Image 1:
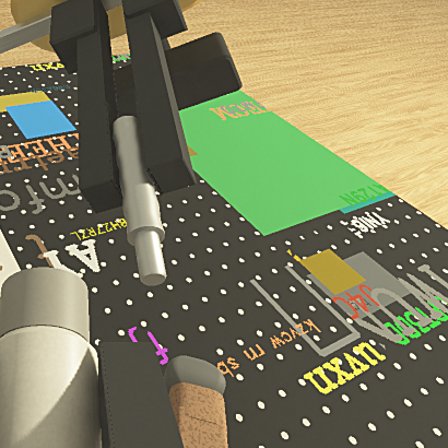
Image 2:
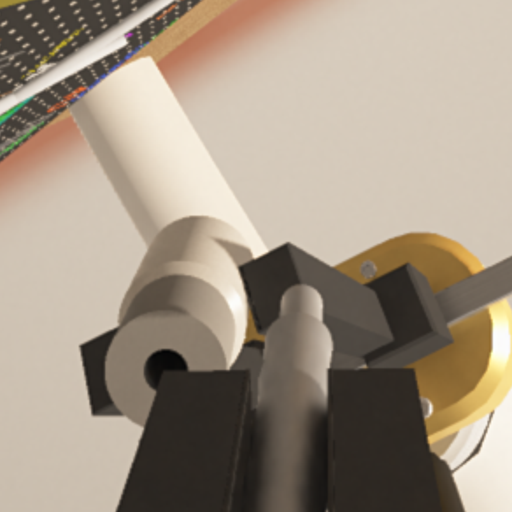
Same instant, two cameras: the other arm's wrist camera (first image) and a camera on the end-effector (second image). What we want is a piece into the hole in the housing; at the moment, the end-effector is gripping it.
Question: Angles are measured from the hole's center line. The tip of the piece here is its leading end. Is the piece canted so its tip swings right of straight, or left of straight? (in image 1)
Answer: Right

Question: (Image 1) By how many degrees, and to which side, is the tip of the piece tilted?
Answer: 2° to the right

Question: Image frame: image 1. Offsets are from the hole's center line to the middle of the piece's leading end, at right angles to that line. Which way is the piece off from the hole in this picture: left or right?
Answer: right

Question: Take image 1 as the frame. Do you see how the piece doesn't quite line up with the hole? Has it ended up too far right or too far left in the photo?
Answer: It's ended up too far right.

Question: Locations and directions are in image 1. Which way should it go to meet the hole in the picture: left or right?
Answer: Left

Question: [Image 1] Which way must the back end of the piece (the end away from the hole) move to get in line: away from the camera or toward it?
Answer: Away from the camera

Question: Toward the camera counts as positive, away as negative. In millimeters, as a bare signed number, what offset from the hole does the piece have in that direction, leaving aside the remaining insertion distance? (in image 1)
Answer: -4

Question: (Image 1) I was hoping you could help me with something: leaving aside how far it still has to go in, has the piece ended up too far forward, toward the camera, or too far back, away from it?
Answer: back
